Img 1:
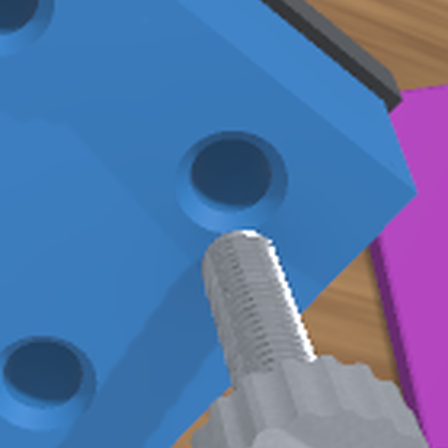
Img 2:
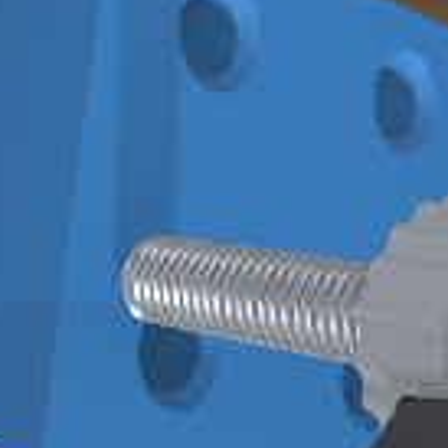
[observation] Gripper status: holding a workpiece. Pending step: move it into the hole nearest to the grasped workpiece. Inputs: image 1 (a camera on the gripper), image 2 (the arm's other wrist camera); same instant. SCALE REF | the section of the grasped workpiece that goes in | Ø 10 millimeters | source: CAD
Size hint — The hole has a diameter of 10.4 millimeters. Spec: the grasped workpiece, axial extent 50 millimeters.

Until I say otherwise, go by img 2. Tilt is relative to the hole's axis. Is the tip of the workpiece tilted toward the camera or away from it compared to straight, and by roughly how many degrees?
Away from the camera, 5°
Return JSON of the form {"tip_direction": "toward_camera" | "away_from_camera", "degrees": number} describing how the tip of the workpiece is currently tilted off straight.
{"tip_direction": "away_from_camera", "degrees": 5}
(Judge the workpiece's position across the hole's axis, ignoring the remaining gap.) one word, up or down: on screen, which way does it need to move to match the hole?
down
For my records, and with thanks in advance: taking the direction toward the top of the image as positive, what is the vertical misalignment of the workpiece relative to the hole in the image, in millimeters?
+7.8 mm
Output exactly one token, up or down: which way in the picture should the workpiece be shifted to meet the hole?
down
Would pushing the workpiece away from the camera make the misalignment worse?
No
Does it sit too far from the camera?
No.
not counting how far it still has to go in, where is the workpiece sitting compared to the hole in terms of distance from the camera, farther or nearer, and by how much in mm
nearer, 7.2 mm
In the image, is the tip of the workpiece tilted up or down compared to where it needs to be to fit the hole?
up
